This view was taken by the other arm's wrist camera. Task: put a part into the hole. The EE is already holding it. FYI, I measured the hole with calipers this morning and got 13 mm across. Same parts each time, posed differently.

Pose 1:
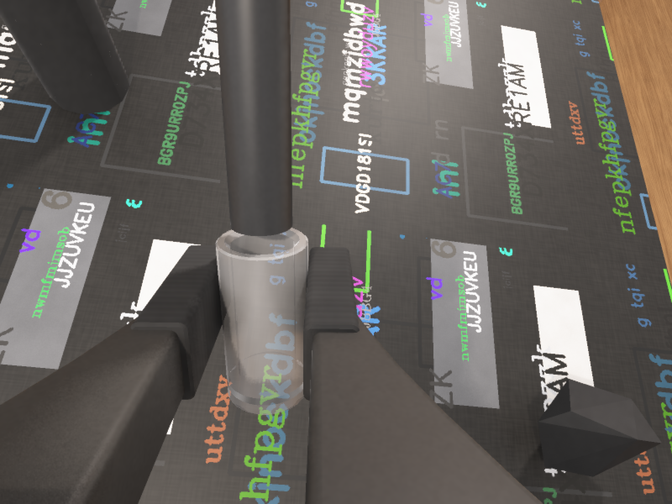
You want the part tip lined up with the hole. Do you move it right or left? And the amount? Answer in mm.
0.0 mm
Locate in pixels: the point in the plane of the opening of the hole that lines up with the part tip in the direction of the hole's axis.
(262, 239)
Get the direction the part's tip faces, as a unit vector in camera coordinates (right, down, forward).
[-0.02, 0.92, 0.40]
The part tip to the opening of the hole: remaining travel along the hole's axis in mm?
3.2 mm

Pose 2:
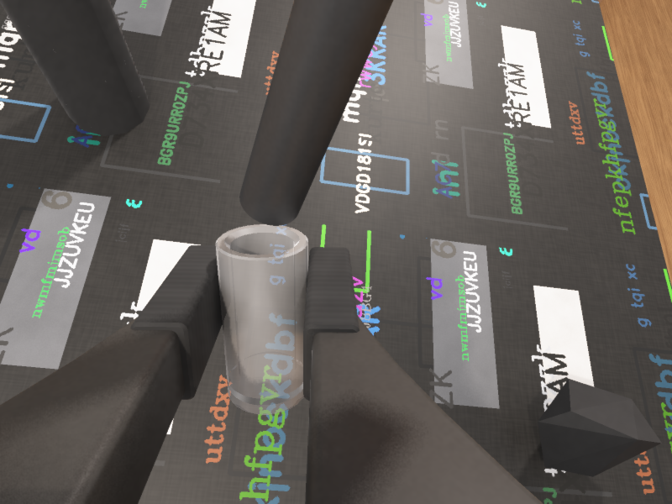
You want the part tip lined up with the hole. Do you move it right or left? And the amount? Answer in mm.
1.8 mm left
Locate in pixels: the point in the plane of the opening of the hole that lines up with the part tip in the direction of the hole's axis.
(271, 235)
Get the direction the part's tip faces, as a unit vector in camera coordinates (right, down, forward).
[-0.34, 0.57, 0.75]
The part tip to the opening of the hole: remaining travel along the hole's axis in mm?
7.3 mm

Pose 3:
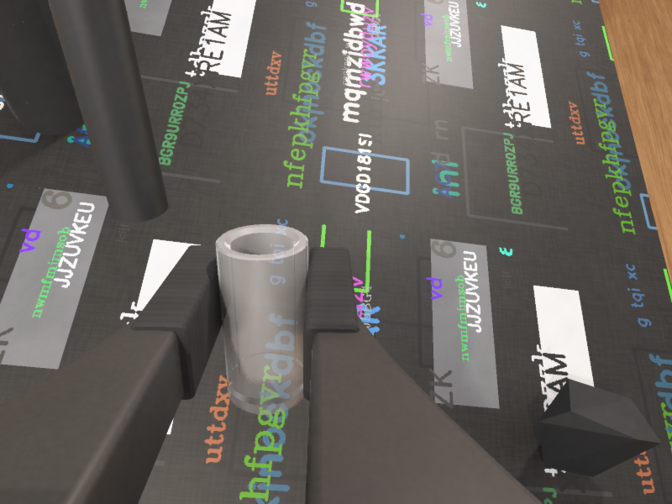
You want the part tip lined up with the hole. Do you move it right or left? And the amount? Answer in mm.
24.3 mm right
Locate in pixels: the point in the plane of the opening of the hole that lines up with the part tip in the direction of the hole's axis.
(141, 214)
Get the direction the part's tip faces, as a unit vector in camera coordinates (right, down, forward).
[0.00, 0.83, 0.56]
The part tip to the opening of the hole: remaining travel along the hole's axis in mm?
1.2 mm

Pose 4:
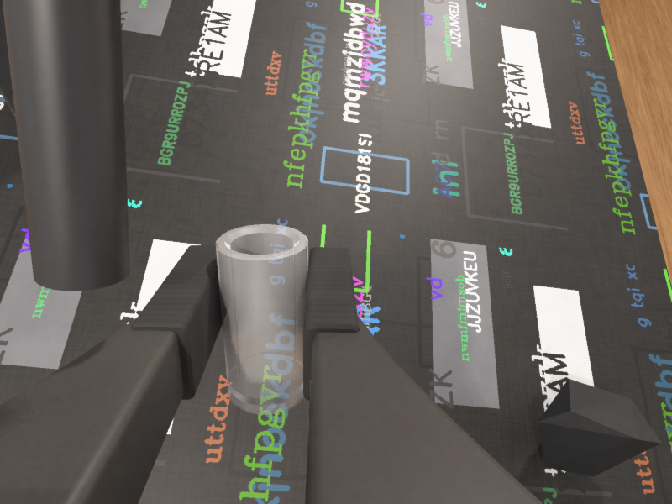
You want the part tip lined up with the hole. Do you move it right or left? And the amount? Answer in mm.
29.1 mm right
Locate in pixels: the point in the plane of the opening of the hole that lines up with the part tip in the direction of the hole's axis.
(90, 303)
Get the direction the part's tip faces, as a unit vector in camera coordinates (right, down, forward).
[-0.11, 0.94, 0.33]
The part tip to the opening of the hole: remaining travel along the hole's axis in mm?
5.1 mm

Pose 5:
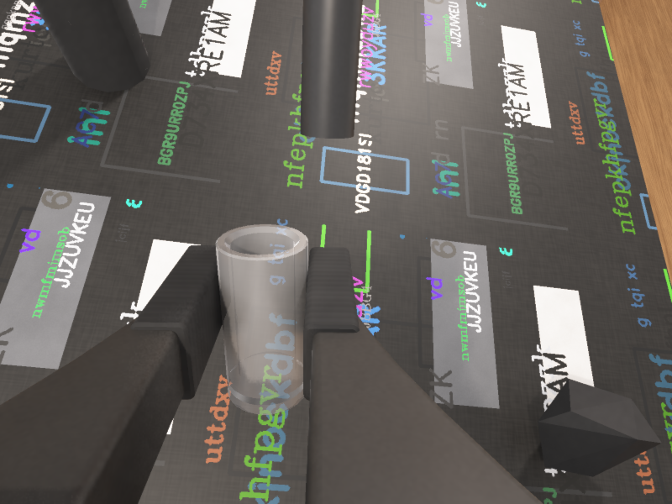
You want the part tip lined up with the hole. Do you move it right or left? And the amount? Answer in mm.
13.9 mm left
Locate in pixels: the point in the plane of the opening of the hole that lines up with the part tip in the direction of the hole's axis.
(325, 208)
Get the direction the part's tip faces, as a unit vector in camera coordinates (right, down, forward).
[-0.05, 0.92, 0.38]
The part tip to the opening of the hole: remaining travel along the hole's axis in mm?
17.7 mm

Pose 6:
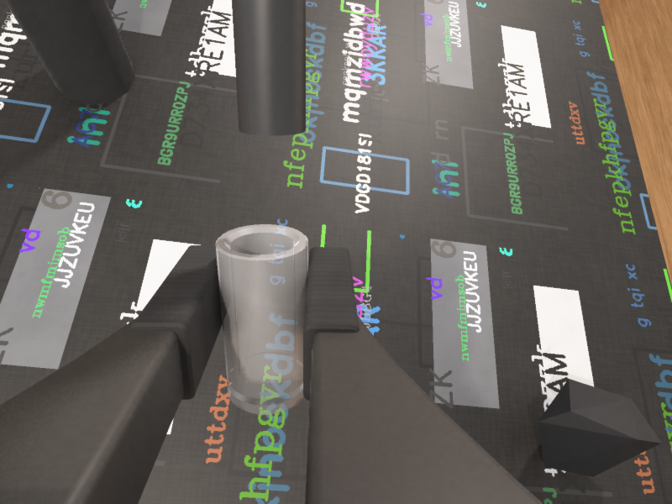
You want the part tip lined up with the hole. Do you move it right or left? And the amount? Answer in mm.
2.6 mm left
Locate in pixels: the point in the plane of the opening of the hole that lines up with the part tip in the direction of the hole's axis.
(275, 237)
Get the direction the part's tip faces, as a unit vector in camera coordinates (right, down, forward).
[-0.02, 0.92, 0.40]
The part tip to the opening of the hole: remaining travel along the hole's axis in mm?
21.5 mm

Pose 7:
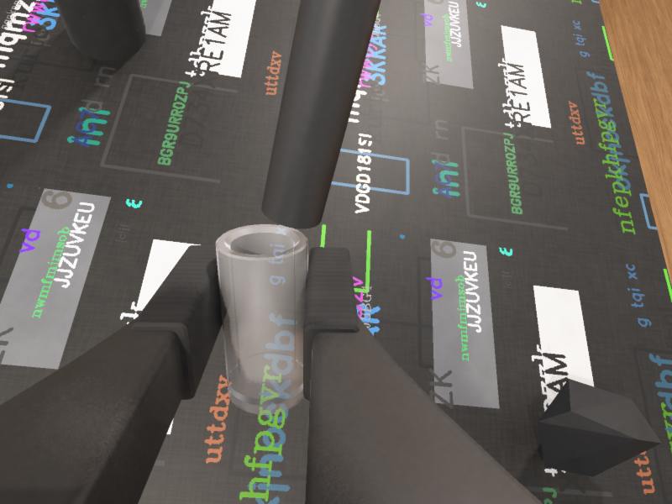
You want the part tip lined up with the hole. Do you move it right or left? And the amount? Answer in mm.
6.0 mm left
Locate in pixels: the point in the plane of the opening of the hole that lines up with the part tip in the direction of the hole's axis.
(292, 237)
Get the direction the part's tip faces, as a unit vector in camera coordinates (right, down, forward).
[-0.24, 0.82, 0.51]
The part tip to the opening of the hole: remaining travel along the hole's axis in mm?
5.4 mm

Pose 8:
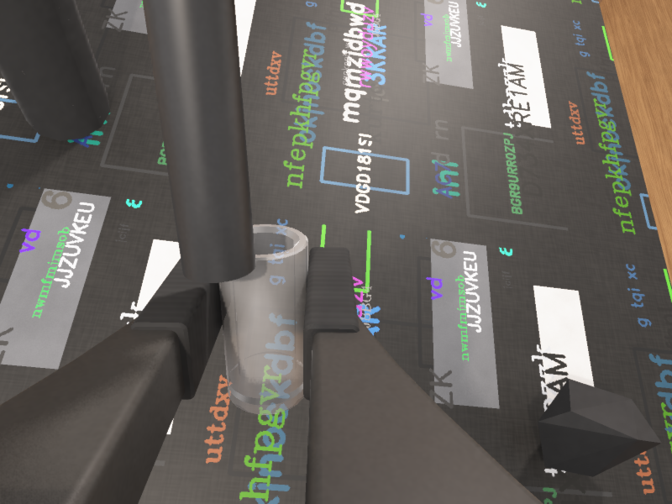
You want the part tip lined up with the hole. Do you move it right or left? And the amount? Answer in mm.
8.0 mm right
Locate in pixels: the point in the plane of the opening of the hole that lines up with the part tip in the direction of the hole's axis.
(220, 271)
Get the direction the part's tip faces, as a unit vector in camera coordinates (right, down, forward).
[0.01, 0.92, 0.38]
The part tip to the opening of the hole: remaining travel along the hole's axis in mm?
0.8 mm
